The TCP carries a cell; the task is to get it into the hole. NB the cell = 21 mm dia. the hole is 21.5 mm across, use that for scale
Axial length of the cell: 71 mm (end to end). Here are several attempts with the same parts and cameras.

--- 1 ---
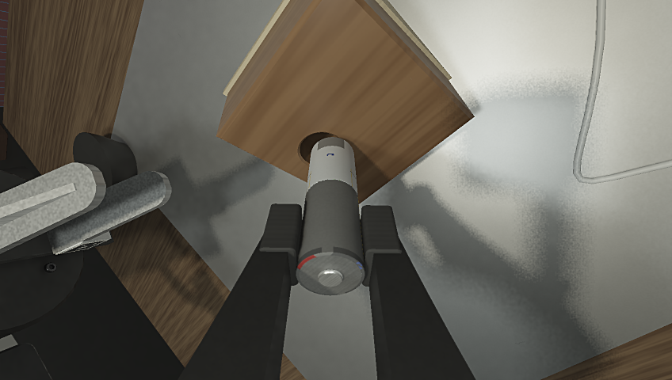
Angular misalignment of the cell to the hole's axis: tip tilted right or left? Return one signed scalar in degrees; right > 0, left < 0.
+5
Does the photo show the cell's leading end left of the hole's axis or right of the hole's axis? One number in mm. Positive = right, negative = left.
+5
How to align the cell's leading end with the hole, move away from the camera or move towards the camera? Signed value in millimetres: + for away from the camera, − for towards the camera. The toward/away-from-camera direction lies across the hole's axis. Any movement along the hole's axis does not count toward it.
+1
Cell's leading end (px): (332, 156)
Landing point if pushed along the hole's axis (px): (331, 148)
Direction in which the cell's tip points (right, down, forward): [0.00, -0.61, 0.79]

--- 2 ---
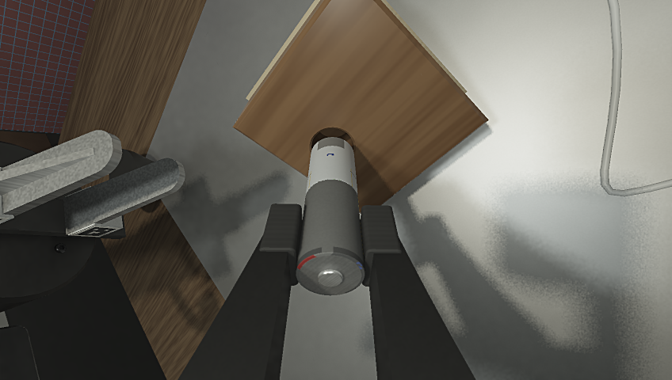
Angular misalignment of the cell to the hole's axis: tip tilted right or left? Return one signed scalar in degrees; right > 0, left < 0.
0
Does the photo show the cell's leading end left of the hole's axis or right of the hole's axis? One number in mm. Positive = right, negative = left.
0
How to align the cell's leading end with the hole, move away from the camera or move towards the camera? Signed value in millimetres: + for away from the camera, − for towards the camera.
0
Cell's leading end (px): (332, 156)
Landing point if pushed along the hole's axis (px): (332, 148)
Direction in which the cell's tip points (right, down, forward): [0.00, -0.61, 0.79]

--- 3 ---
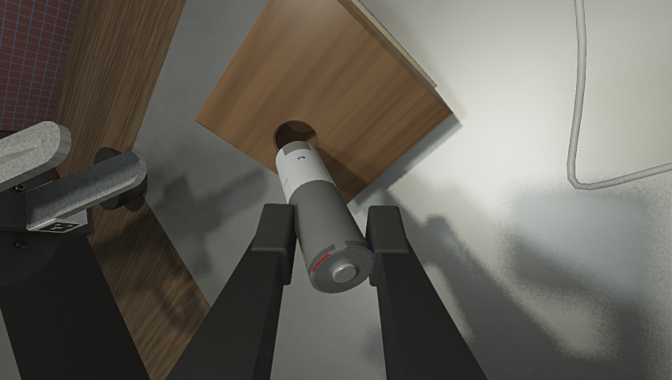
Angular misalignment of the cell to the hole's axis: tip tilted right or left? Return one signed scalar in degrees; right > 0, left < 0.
-17
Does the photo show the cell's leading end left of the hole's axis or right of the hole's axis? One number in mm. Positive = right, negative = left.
+2
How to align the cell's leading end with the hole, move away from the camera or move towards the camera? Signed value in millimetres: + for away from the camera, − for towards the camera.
-4
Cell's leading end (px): (297, 160)
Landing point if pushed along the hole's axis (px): (299, 150)
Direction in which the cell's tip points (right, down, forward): [-0.30, -0.56, 0.77]

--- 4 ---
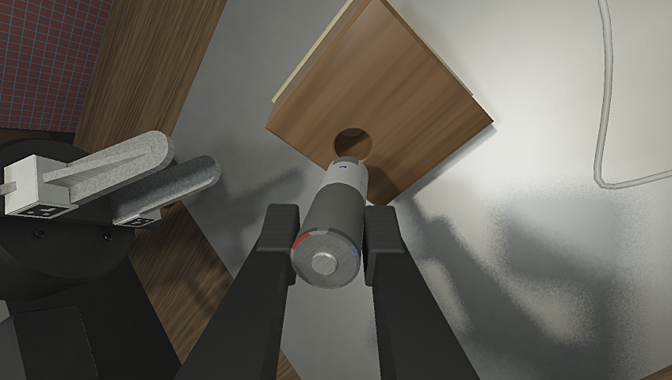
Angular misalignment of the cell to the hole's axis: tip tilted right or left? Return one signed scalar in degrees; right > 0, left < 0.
+6
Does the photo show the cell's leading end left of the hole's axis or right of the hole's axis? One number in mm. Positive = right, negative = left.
-4
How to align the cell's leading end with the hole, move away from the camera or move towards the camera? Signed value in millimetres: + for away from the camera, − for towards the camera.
-2
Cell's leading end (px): (347, 175)
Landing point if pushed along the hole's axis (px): (346, 151)
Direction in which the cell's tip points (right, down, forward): [0.13, -0.40, 0.91]

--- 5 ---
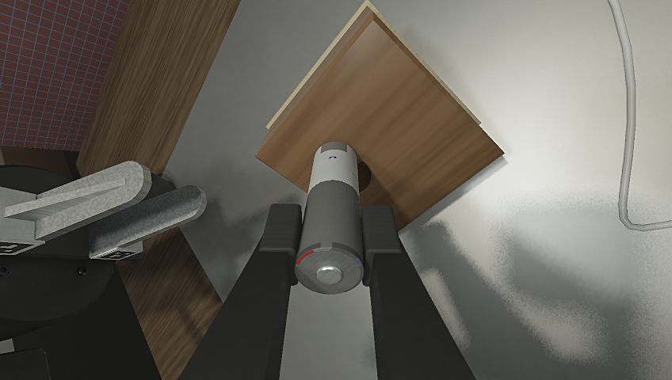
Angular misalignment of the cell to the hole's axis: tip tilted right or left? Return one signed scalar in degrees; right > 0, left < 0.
0
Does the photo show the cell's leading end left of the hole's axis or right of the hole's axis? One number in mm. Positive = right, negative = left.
-8
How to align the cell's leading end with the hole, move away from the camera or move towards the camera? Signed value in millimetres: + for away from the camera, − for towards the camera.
+11
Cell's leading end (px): (335, 160)
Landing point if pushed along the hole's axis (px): (335, 158)
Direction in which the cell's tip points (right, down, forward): [0.03, -0.56, 0.83]
